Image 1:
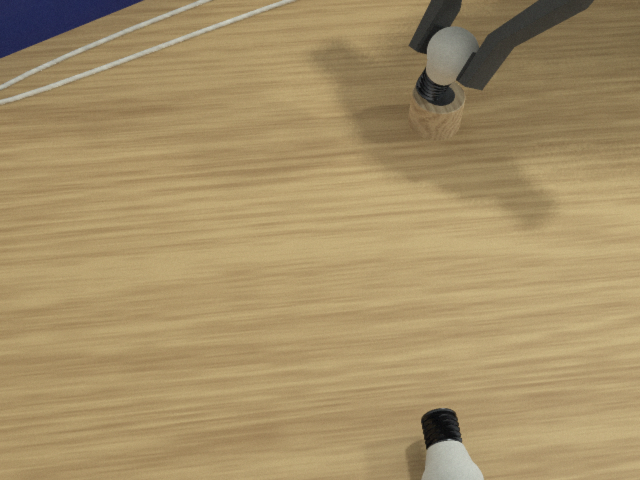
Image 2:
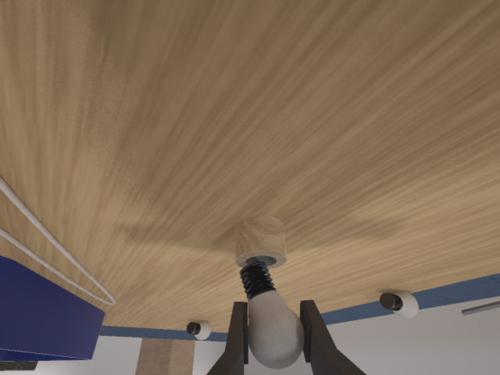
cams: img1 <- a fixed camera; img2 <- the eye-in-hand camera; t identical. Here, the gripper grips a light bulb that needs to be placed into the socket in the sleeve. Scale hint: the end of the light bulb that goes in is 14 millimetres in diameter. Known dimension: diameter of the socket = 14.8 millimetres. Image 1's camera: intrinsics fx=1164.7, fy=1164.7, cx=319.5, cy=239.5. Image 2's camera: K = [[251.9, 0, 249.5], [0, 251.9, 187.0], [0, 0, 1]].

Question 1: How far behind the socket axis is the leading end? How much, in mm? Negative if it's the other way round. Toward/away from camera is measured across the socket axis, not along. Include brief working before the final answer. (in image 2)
Image 2: leading end at [252, 268], socket at [261, 261]
Image 1: leading end at [429, 89], socket at [439, 94]
Let g be the gap along the axis, d the offset away from image 2's camera, and s the offset to the right in image 2
s ≈ -4.1 mm
In image 2 it looks 2.8 mm out along the axis: 0.94 g + 0.34 d + 0.01 s = 2.8
In image 1 it looks 1.6 mm out along the axis: 0.72 g - 0.57 d - 0.38 s = 1.6
Solving: g = 2.1 mm, d = 2.6 mm
=> 2.6
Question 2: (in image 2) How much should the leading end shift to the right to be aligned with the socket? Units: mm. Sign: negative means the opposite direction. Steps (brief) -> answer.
Leading end at [252, 268], socket at [261, 261]
Gap along the axis ≈ 2.0 mm
Pushed straight in, it lands at [252, 263]
Its miss has a component of 8.7 px to the left
Scale that way ≈ 2.11 px/mm
Offset = 8.7 / 2.11 = 4.1 mm
=> 4.1
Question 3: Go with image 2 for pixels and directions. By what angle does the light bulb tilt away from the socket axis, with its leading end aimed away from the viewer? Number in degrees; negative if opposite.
2
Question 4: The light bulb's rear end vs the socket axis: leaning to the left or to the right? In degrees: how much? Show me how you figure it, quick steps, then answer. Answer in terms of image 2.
Leading end at [252, 268]
30 mm back along its center line: [276, 337]
If it were straight, that would be at [254, 342]
The difference has a component of 22.2 px to the right
At about 2.48 px/mm, that's 22.2 / 2.48 = 9.0 mm
Its rear end leans asin(9.0 / 30) = 17° that way, so its leading end points to the left
=> 17 deg right
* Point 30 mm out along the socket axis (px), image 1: [448, 45]
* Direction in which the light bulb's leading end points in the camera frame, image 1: [-0.28, 0.43, 0.86]
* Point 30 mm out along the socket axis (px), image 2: [264, 335]
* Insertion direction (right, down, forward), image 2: [-0.02, -0.81, 0.59]
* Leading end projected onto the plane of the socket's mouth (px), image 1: [428, 92]
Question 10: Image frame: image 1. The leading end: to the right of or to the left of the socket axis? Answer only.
Left
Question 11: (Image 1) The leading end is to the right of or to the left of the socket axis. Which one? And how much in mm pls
4.9 mm left
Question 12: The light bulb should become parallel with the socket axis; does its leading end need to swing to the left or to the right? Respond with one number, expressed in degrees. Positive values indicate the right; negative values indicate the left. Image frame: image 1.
15
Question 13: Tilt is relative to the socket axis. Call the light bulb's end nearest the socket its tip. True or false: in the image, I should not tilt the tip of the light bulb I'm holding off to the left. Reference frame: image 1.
True
